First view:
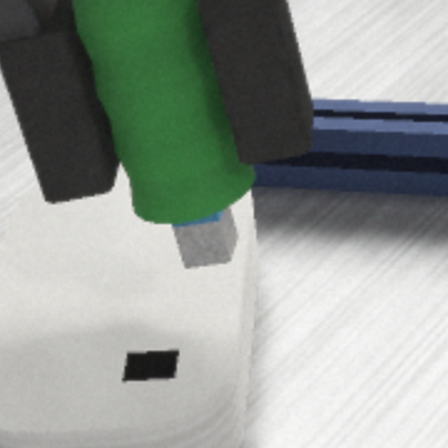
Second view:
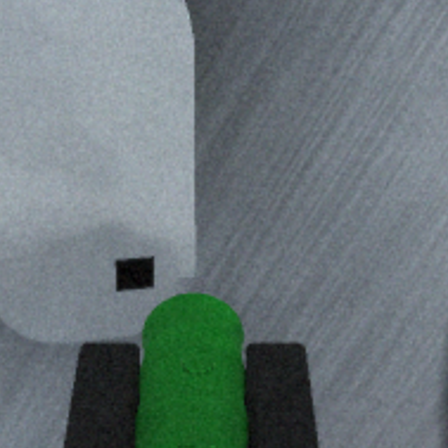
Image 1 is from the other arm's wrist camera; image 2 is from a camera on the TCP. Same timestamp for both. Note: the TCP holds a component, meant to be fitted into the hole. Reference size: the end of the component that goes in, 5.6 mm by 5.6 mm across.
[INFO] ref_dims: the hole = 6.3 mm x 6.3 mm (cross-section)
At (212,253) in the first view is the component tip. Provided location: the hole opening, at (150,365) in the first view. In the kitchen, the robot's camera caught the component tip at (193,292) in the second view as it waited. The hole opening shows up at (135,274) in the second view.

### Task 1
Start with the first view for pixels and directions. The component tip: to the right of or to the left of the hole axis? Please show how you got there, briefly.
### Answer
Tip at (212,253), hole at (150,365)
Gap along the axis ≈ 11.3 mm
Pushed straight in, it lands at (223,336)
Its miss has a component of 75.6 px right
Scale that way ≈ 8.45 px/mm
Offset = 75.6 / 8.45 = 8.9 mm
Final answer: right
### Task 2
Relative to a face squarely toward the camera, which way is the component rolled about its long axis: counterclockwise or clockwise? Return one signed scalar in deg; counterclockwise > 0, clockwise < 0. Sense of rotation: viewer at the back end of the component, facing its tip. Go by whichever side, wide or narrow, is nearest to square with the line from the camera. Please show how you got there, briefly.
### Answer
Across its tip, its midline runs from (189,257) to (235,250)
Square to the camera, that would run from (189,260) to (235,247)
So it's rolled about 18° clockwise
Final answer: -18
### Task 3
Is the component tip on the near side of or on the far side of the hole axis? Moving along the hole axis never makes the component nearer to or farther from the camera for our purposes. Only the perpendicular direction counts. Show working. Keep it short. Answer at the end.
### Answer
The first view: tip at (212,253), hole at (150,365)
The second view: tip at (193,292), hole at (135,274)
Let g be the gap along the axis, d the offset away from the first view's camera, and s the offset to the right in the first view
s ≈ 8.9 mm
In the first view it looks 11.7 mm out along the axis: 0.85 g + 0.53 d - 0.01 s = 11.7
In the second view it looks 3.6 mm out along the axis: 0.66 g - 0.74 d - 0.08 s = 3.6
Solving: g = 11.2 mm, d = 4.2 mm
Final answer: far side
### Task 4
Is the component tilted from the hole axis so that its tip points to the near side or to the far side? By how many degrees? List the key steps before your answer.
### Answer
If it were straight, the component would be seen about 61° from end-on
It's seen about 63° from end-on
Its back end leans 63 - 61 = 2° to the far side, so its tip points to the near side
Final answer: near side, 2 degrees
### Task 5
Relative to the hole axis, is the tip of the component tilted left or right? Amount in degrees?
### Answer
right, 8 degrees
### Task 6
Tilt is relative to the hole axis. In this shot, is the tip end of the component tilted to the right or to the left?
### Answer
It's tilted to the right.
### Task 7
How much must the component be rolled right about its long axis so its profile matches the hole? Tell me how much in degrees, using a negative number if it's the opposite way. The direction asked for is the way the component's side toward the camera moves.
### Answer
+6
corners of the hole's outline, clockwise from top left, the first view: (127,352), (179,349), (175,378), (121,381)
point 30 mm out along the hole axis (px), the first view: (114,134)
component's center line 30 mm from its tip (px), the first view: (143,16)
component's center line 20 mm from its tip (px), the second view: (191,407)
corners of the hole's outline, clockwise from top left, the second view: (115,260), (153,256), (154,287), (116,291)
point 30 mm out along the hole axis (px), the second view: (149,438)
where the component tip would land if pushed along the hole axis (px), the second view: (184,240)
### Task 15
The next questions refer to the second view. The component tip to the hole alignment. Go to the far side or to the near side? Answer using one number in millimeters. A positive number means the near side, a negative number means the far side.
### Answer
-4.8
